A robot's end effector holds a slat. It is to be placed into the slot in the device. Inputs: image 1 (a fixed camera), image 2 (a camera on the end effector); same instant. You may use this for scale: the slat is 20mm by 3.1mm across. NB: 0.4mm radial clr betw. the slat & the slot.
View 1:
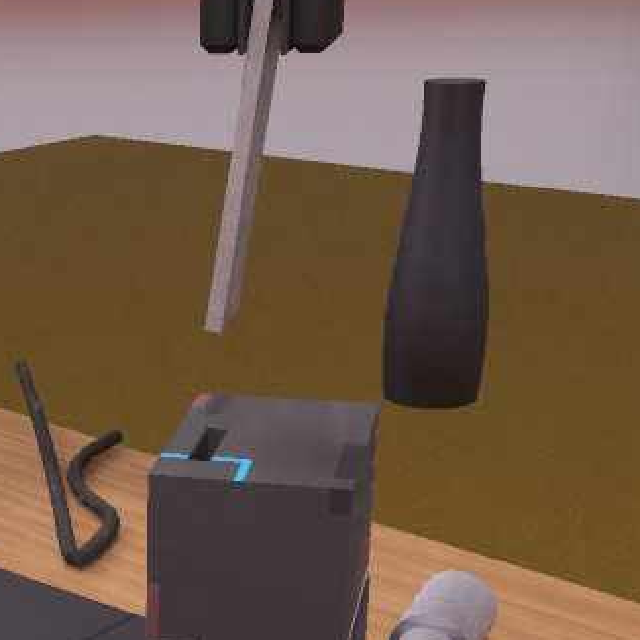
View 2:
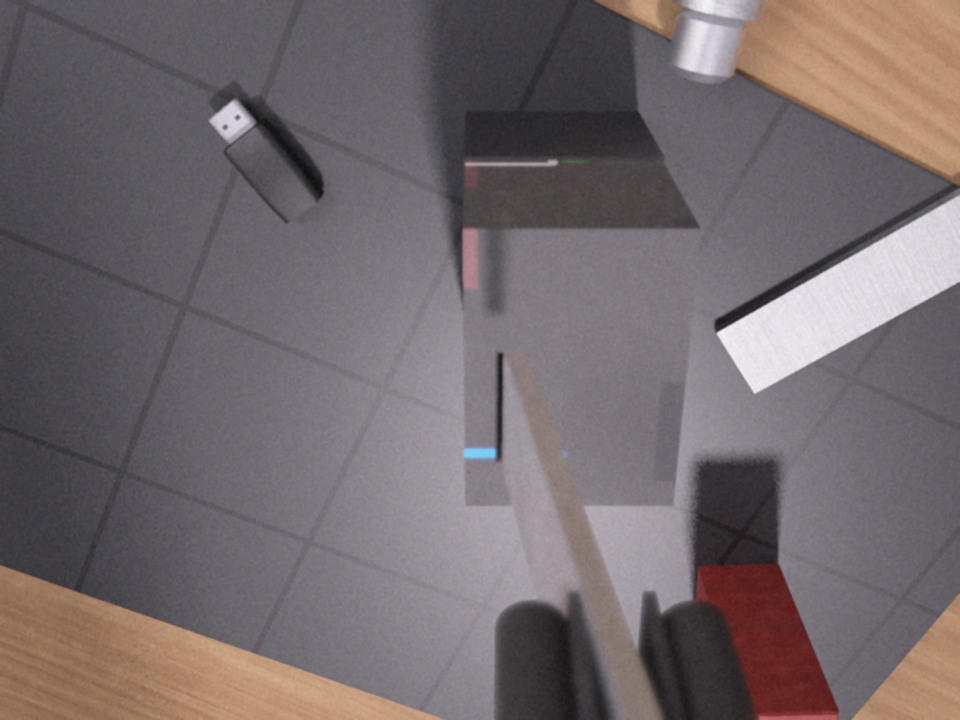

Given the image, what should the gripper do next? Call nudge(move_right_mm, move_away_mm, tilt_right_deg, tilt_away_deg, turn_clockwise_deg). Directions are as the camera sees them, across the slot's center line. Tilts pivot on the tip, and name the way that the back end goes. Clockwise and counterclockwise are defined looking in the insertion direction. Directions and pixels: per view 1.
nudge(-2.0, -11.8, -7, 1, 0)
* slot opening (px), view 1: (208, 442)
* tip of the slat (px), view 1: (221, 319)
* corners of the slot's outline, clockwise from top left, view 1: (208, 426), (227, 427), (208, 460), (188, 459)
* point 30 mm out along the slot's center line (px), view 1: (212, 293)
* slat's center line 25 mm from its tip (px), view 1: (241, 194)
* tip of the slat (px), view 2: (513, 410)
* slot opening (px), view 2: (509, 408)
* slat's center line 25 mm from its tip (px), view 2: (543, 506)
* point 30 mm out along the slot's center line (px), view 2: (514, 508)
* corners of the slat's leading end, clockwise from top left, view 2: (503, 350), (525, 348), (522, 466), (502, 468)
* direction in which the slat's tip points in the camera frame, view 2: [-0.12, -0.45, 0.89]
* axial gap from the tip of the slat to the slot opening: 21.8 mm
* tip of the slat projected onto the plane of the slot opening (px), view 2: (509, 345)
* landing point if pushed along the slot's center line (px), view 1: (218, 424)
